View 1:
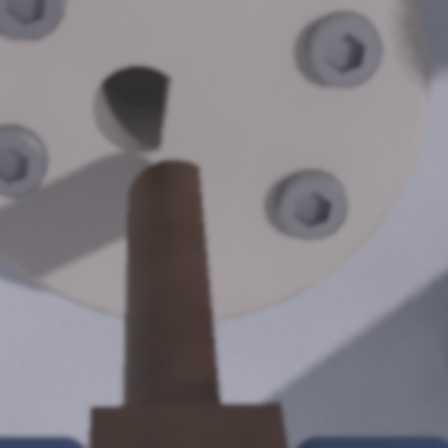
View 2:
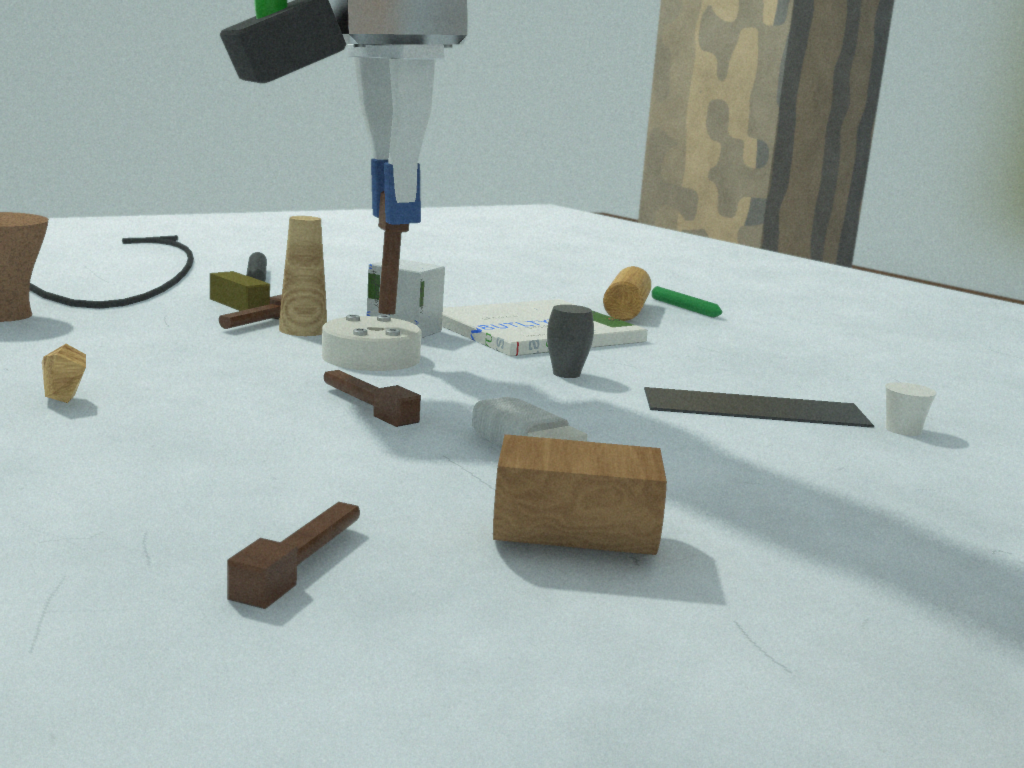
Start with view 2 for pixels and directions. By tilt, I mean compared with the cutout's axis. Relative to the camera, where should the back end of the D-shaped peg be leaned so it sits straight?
Toward the camera
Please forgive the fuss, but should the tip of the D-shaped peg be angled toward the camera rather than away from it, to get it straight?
No
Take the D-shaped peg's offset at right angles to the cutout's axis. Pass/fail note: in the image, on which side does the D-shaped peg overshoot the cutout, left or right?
Right
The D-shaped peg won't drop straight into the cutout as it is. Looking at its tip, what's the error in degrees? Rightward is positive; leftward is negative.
-2.1°
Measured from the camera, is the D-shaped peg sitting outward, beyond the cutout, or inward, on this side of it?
Outward
